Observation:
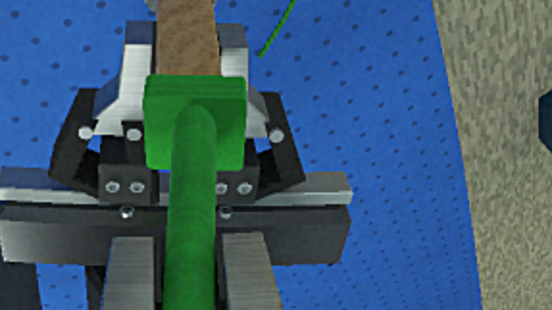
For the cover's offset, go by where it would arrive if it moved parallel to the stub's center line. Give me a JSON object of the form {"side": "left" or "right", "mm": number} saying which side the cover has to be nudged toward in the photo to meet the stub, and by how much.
{"side": "left", "mm": 1.5}
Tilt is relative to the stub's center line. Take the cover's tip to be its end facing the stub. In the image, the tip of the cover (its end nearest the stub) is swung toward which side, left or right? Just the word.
right
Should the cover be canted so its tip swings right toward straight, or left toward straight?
Left
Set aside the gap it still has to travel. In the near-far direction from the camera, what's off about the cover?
It's too near the camera.
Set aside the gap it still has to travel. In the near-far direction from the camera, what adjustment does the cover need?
Move it farther from the camera.
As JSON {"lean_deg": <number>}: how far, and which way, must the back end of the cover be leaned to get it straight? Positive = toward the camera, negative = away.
{"lean_deg": -2}
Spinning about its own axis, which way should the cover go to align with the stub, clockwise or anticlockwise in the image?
It should go clockwise.
